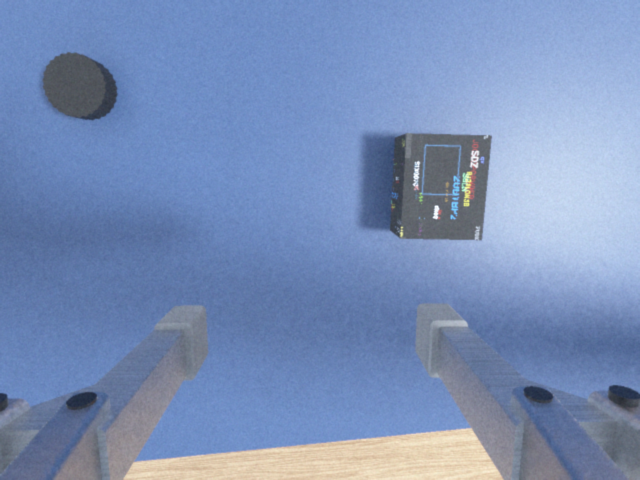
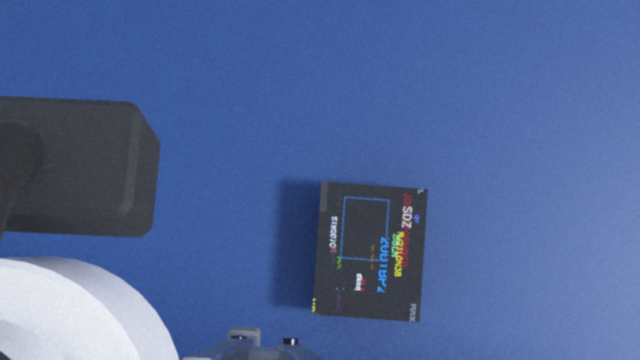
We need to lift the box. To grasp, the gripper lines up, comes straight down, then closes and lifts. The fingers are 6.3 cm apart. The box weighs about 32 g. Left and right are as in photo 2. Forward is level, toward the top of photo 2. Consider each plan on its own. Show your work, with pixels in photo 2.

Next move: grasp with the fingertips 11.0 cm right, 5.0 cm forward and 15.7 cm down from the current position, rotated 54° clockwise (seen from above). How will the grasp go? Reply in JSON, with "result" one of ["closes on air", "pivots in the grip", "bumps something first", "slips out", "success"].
Open fingertips: (380, 165) and (446, 267)
Their height above the table: 2.0 cm
Way in: clear.
The fingers overlap it by 1.5 cm from their tips.
They meet a corner or a slope.
That's too steep for friction to hold.
Answer: {"result": "slips out"}

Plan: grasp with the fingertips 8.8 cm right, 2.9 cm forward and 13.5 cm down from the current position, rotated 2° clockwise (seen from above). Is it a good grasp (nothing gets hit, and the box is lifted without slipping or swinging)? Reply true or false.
Open fingertips: (309, 251) and (436, 262)
Their height above the table: 4.3 cm
Way in: clear.
Between the pads: nothing. They close 0.7 cm short of it.
Answer: false

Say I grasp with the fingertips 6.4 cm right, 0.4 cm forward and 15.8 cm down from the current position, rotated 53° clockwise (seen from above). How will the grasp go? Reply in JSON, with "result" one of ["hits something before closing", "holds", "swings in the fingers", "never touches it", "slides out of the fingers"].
Open fingertips: (289, 255) and (358, 356)
Their height above the table: 2.0 cm
Way in: clear.
The fingers overlap it by 1.6 cm from their tips.
They meet a corner or a slope.
That's too steep for friction to hold.
Answer: {"result": "slides out of the fingers"}

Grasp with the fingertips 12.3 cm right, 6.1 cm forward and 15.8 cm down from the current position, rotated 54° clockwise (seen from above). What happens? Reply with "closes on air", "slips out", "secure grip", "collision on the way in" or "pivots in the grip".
Open fingertips: (405, 145) and (472, 246)
Their height above the table: 2.0 cm
Way in: clear.
The fingers overlap it by 1.6 cm from their tips.
They meet a corner or a slope.
That's too steep for friction to hold.
Answer: slips out

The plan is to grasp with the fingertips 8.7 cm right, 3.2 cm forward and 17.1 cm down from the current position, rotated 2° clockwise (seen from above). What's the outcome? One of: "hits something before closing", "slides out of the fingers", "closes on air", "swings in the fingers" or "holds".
Open fingertips: (308, 245) and (425, 255)
Their height above the table: 0.6 cm
Way in: clear.
The fingers overlap it by 2.9 cm from their tips.
Width at the pads: 5.3 cm
Once gripped, the pads press on it head-on.
Weight: about 32 g
Center of mass: (368, 251), 0.1 cm horizontally from the middle of where it's gripped
The pads can hold that.
Answer: holds

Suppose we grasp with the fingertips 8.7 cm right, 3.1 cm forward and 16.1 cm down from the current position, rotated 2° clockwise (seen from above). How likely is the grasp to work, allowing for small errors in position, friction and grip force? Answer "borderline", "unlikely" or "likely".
Open fingertips: (309, 247) and (429, 258)
Their height above the table: 1.7 cm
Way in: clear.
The fingers overlap it by 1.9 cm from their tips.
Width at the pads: 5.3 cm
Once gripped, the pads press on it head-on.
Weight: about 32 g
Center of mass: (368, 251), 0.1 cm horizontally from the middle of where it's gripped
The pads can hold that.
Answer: likely
